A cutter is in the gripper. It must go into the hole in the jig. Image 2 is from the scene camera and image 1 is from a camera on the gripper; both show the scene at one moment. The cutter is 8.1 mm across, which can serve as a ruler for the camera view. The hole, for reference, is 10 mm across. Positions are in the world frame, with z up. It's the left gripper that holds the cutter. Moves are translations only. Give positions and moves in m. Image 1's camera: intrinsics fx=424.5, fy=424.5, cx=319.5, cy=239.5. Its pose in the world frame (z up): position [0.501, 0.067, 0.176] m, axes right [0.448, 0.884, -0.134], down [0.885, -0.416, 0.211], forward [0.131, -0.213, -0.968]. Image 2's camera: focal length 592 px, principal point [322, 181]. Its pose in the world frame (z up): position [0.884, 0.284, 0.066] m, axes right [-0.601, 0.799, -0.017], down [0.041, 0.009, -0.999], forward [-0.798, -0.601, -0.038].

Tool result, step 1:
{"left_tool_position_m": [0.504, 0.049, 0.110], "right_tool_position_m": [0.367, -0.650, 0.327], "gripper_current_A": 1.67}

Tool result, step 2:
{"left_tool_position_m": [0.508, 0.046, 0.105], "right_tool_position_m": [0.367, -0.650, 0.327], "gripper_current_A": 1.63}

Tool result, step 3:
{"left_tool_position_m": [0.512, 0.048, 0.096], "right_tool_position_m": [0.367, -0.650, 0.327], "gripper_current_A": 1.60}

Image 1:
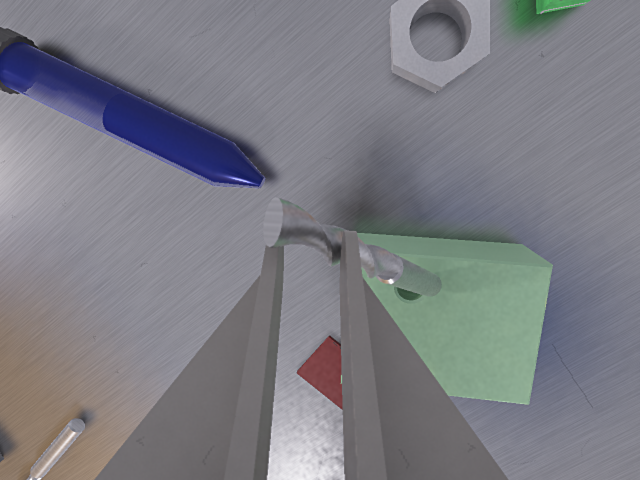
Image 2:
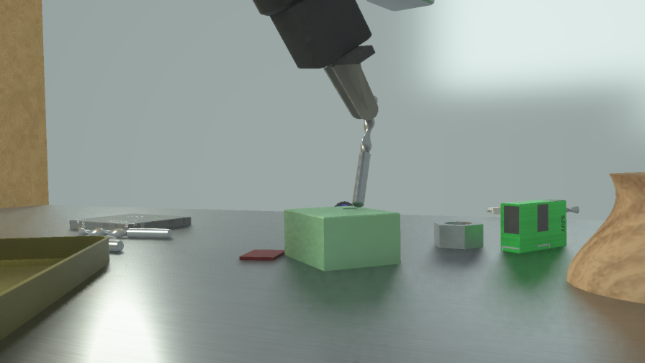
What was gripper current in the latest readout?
1.60 A
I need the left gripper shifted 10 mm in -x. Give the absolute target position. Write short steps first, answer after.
Now at [0.512, 0.048, 0.096]
Move by [-0.010, 0.000, 0.000]
x: 0.512 - 0.010 = 0.502
y: 0.048 + 0.000 = 0.048
z: 0.096 + 0.000 = 0.096
Final answer: [0.502, 0.048, 0.096]
